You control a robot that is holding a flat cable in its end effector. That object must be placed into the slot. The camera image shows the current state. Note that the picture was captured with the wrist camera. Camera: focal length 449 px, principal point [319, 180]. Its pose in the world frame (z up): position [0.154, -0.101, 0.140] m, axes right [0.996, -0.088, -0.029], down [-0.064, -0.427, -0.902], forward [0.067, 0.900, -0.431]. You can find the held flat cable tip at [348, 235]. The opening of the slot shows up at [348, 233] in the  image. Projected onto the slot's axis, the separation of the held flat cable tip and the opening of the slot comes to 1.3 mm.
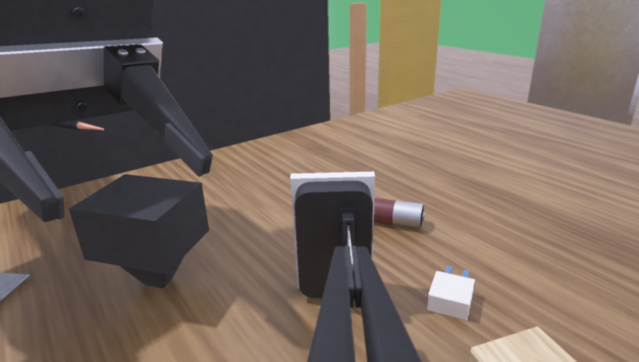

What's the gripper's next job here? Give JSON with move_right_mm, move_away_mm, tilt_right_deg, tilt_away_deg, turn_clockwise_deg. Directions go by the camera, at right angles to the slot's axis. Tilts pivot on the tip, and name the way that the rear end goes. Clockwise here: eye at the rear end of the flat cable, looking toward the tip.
{"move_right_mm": 0.2, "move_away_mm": 0.0, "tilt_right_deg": 0, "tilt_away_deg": 0, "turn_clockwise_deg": 0}
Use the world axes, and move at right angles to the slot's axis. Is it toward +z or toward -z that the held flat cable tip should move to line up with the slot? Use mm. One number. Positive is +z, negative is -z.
0
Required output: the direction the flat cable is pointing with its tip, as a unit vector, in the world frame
[0.09, 1.00, 0.00]
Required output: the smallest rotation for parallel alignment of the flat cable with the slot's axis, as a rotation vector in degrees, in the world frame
[0, 0, 0]
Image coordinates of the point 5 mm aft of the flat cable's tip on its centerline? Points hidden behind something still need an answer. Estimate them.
[348, 242]
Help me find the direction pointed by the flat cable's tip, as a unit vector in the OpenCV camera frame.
[0.00, -0.43, 0.90]
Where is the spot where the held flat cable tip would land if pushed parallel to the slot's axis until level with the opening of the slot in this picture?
[348, 233]
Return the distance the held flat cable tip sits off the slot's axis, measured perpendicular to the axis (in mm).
0
